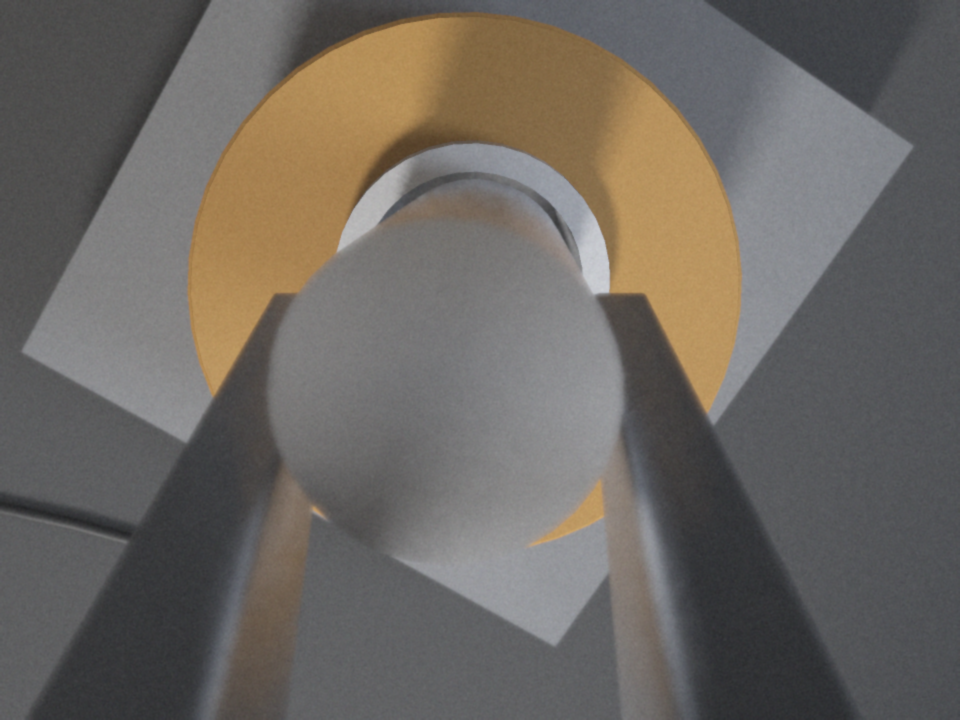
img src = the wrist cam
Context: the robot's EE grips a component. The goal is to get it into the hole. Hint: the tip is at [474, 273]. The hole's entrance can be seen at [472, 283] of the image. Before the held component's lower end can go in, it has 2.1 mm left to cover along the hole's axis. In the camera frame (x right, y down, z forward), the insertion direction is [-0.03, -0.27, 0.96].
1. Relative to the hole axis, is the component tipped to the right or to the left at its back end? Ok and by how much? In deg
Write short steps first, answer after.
Tip at [474, 273]
50 mm back along its center line: [454, 356]
If it were straight, that would be at [492, 408]
The difference has a component of 37.7 px to the left
At about 13.61 px/mm, that's 37.7 / 13.61 = 2.8 mm
Its back end leans asin(2.8 / 50) = 3° that way, so its tip points to the right
Answer: left, 3 degrees
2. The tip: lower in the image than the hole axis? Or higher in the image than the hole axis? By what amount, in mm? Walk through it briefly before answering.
Tip at [474, 273], hole at [472, 283]
Gap along the axis ≈ 2.1 mm
Pushed straight in, it lands at [473, 270]
Its miss has a component of 13.4 px toward the top of the picture
Scale that way ≈ 8.22 px/mm
Offset = 13.4 / 8.22 = 1.6 mm
Answer: higher, 1.6 mm
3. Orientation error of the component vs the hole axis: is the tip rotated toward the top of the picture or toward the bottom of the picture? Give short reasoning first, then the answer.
Tip at [474, 273]
50 mm back along its center line: [454, 356]
If it were straight, that would be at [492, 408]
The difference has a component of 51.1 px toward the top of the picture
At about 13.02 px/mm, that's 51.1 / 13.02 = 3.9 mm
Its back end leans asin(3.9 / 50) = 4° that way, so its tip points toward the bottom of the picture
Answer: down
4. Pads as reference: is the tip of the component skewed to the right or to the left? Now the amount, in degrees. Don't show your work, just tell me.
right, 1 degree
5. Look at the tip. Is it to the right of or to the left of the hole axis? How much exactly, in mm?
right, 0.2 mm
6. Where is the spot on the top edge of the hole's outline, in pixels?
[472, 171]
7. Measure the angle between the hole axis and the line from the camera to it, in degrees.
12 degrees
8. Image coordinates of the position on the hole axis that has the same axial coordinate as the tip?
[472, 287]
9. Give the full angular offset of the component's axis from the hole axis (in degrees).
6 degrees
